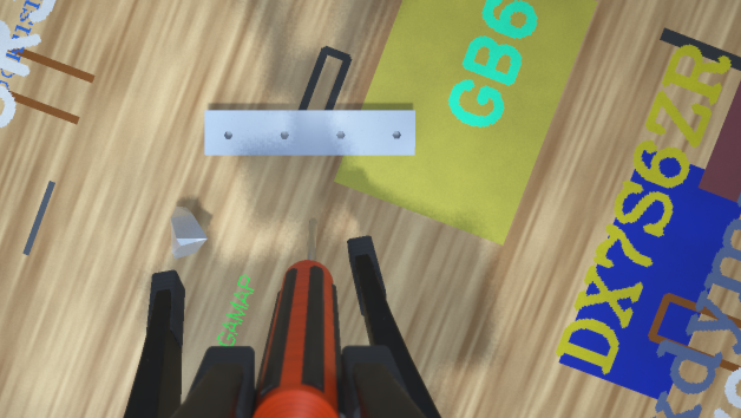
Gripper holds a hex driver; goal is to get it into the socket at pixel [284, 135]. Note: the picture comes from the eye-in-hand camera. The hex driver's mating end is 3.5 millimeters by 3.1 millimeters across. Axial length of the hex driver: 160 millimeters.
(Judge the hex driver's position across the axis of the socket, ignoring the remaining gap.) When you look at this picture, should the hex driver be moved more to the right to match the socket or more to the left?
left
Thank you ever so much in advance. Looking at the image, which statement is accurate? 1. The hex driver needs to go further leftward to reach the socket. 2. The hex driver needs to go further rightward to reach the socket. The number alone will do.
1
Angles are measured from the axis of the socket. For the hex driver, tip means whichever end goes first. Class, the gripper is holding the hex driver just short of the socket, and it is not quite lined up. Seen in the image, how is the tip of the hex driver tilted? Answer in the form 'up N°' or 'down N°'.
up 2°
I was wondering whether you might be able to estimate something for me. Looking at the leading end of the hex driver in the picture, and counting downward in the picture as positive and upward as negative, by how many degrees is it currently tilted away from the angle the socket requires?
-2°
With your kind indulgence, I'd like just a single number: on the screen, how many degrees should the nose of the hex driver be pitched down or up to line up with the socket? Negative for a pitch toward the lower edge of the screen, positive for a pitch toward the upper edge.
-2°
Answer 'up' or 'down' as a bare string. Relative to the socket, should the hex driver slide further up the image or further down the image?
up
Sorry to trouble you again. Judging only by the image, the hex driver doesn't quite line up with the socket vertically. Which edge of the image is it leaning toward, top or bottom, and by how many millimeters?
Bottom, 38.0 mm
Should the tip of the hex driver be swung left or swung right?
It should be swung left.
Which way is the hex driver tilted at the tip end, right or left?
Right
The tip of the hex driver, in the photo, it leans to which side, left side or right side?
right
